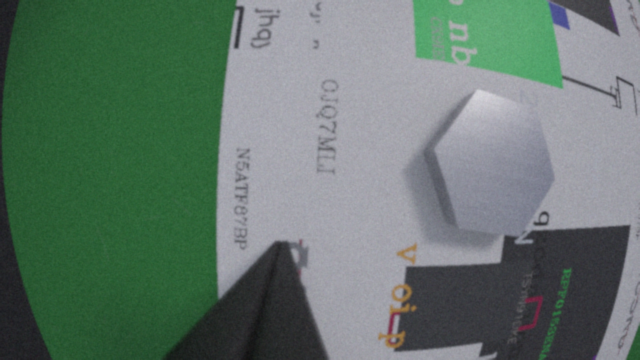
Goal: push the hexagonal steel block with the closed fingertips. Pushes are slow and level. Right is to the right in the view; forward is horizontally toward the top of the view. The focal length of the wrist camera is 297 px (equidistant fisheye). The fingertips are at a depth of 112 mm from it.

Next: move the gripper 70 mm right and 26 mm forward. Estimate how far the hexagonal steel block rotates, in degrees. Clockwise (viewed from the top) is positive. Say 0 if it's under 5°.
0

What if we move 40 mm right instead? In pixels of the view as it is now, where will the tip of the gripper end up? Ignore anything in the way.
(386, 246)

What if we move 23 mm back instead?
(284, 300)

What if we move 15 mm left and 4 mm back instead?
(244, 256)

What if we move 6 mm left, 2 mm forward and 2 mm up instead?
(265, 242)
